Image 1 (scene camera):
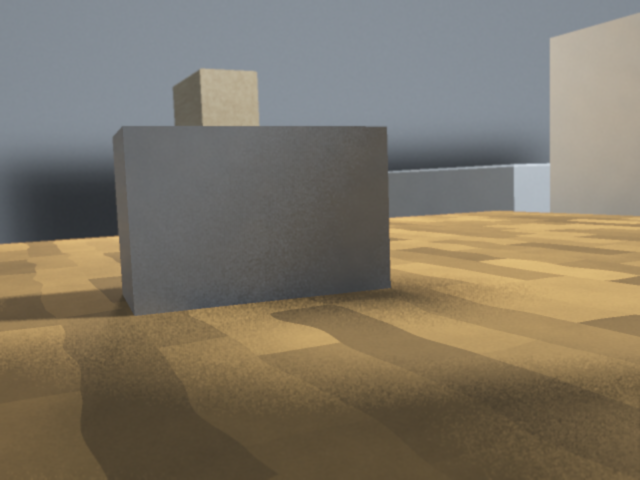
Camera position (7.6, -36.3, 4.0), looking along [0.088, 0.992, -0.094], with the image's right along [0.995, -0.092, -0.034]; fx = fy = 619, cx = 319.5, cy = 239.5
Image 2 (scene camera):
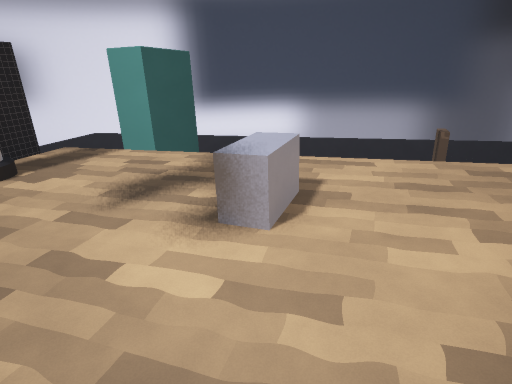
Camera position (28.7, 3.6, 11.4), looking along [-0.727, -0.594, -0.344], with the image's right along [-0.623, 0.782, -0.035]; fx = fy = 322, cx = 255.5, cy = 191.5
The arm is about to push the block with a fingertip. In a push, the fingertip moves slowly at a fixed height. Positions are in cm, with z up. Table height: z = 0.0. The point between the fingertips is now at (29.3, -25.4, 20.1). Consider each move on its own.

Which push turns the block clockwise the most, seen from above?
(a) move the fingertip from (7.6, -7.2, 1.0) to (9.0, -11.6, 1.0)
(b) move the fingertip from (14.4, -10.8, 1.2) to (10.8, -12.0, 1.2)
(a)
